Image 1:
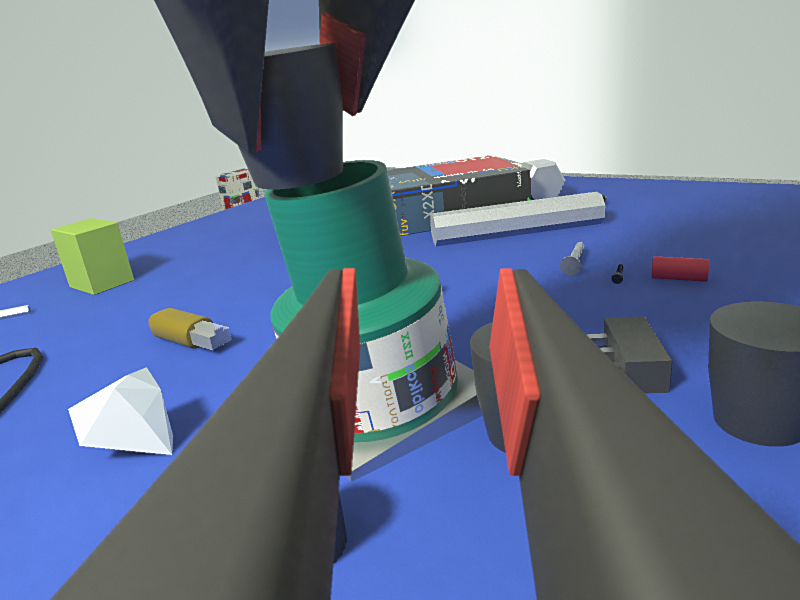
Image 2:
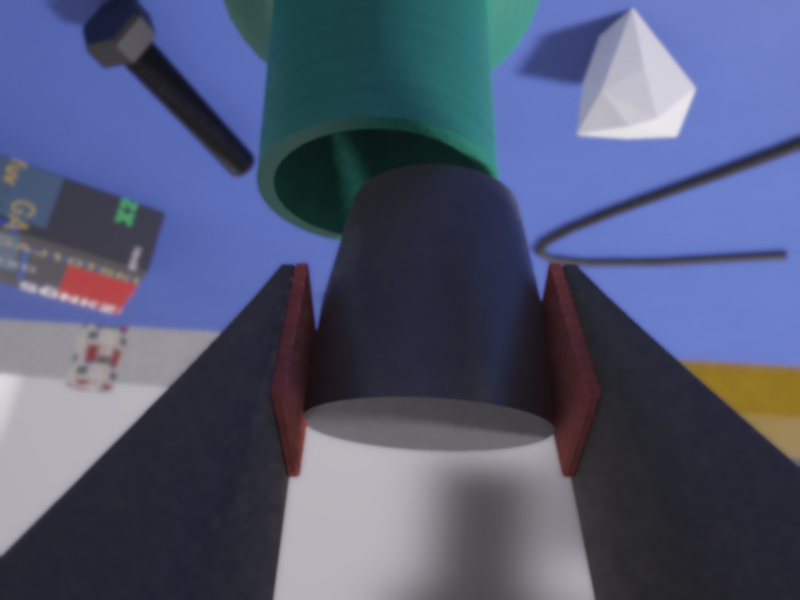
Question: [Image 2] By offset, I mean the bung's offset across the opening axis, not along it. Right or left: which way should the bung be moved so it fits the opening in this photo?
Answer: left

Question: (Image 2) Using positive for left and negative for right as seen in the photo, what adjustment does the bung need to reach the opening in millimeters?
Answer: +9.2 mm

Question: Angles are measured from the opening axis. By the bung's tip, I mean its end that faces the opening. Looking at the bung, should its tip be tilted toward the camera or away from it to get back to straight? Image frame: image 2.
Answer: toward

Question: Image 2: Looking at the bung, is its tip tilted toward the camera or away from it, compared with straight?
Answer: away

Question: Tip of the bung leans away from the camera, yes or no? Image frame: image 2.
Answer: Yes

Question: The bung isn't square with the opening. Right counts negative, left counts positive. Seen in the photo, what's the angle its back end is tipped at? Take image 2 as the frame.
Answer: 3.2°

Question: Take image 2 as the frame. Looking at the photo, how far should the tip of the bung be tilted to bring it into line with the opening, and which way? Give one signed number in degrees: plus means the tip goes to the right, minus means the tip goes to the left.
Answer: -3.2°

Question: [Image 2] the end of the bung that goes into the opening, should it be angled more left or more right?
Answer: left
